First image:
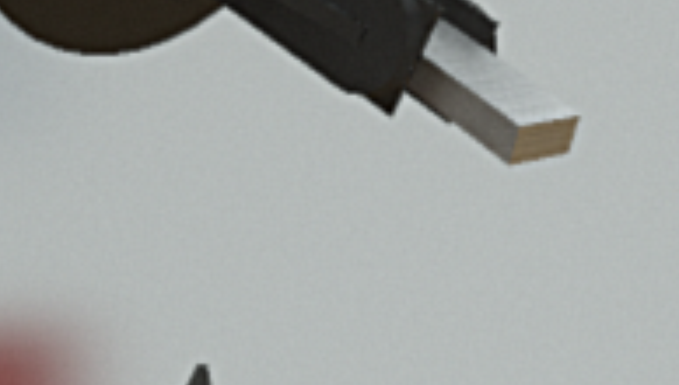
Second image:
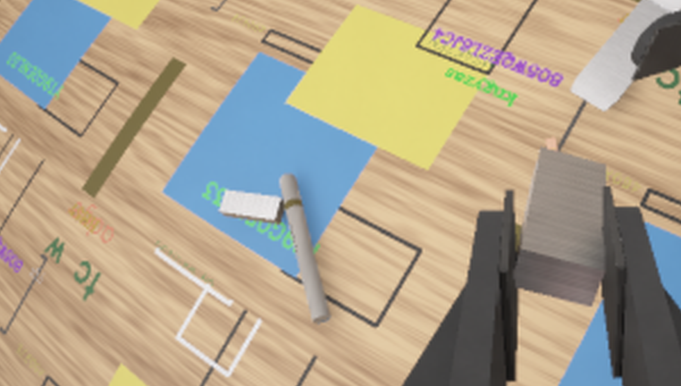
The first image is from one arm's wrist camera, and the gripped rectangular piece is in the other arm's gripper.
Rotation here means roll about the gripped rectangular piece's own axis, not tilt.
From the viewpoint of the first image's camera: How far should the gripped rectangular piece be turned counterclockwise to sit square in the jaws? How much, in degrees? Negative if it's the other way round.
-16
